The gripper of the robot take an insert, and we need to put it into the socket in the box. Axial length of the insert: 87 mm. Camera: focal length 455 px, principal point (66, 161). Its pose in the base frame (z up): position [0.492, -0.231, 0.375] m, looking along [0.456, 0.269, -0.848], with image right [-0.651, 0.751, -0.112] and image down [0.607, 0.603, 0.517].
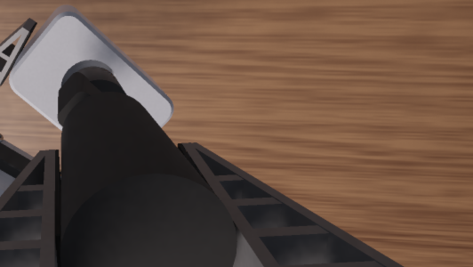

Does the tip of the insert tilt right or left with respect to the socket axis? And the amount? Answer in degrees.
0°
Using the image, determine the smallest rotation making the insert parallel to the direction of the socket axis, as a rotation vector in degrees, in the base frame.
[0, 1, 0]
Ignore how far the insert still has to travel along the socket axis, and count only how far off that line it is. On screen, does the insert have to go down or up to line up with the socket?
Down
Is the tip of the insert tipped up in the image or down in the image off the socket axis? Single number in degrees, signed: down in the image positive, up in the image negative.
1
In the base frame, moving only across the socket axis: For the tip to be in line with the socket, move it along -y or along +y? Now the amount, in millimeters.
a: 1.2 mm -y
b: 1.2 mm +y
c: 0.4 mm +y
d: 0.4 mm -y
b
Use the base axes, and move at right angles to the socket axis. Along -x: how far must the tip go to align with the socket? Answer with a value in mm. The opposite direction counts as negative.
-1.2
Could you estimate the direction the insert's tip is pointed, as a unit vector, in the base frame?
[0.22, 0.01, -0.98]
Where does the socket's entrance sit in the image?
(89, 89)
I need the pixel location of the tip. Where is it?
(91, 91)
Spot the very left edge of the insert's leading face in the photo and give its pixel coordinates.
(71, 91)
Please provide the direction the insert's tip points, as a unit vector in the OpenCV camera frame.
[-0.03, -0.37, 0.93]
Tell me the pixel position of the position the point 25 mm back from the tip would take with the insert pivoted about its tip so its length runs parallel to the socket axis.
(98, 116)
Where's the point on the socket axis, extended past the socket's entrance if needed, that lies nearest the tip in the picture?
(91, 97)
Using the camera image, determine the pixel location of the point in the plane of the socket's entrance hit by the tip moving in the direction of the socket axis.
(89, 83)
